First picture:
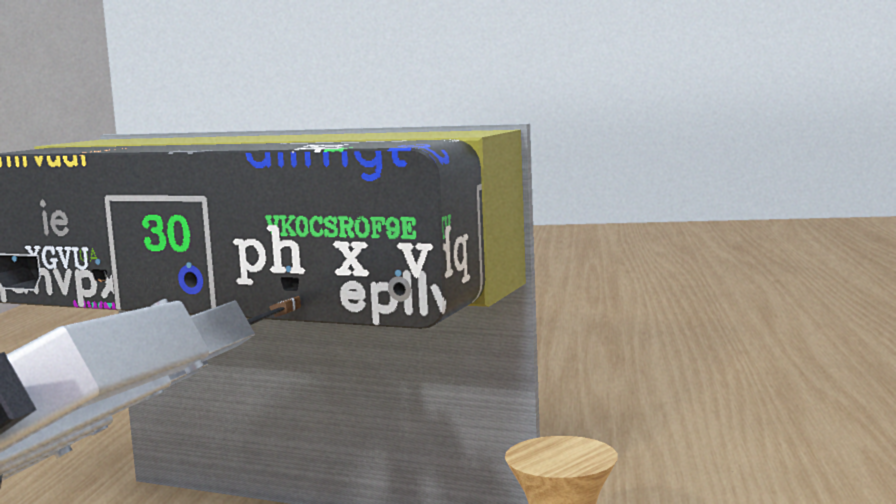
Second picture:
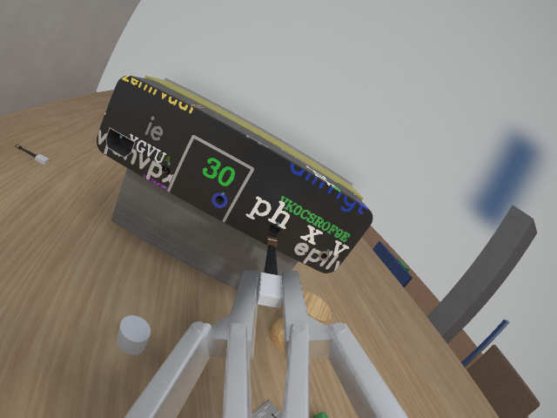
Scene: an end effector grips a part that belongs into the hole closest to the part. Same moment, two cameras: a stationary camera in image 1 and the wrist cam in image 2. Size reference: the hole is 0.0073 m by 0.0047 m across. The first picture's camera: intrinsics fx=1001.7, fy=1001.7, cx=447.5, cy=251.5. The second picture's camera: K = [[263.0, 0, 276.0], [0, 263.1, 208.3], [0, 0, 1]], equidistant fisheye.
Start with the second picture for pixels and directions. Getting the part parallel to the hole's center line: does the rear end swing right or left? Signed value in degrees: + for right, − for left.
0

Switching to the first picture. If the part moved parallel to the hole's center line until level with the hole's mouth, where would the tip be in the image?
(296, 302)

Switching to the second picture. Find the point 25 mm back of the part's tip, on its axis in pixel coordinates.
(271, 259)

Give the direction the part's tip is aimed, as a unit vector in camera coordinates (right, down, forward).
[0.00, -0.35, 0.94]

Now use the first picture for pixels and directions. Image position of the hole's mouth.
(290, 284)

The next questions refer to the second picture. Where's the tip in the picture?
(272, 239)

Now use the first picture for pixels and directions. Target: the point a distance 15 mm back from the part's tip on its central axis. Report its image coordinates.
(268, 314)

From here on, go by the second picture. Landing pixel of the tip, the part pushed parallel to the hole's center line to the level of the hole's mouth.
(272, 238)

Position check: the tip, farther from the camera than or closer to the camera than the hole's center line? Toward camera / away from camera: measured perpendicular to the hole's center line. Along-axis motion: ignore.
Farther

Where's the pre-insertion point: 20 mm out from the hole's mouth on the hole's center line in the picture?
(273, 244)

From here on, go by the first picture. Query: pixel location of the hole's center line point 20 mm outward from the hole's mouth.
(256, 296)

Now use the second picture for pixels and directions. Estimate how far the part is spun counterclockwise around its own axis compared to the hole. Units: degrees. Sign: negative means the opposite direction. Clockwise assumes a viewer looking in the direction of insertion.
17

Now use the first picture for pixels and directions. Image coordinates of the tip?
(293, 303)

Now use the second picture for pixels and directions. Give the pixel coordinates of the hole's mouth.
(274, 229)

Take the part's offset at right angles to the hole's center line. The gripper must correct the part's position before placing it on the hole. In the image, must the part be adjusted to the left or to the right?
To the right

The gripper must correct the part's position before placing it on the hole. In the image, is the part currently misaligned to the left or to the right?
To the left
